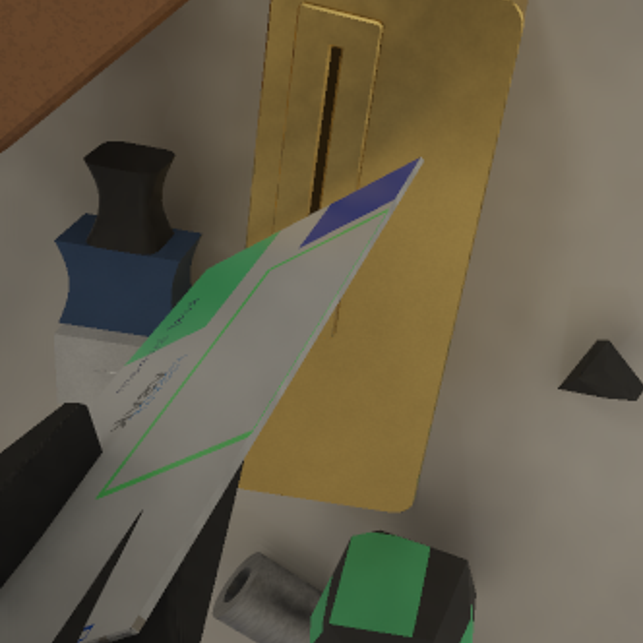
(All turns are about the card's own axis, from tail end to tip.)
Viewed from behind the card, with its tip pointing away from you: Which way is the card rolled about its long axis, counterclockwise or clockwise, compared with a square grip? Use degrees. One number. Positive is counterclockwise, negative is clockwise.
31

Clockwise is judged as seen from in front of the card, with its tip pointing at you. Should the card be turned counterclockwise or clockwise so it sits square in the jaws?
Counterclockwise

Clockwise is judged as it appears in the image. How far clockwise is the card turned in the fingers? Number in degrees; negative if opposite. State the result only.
-31
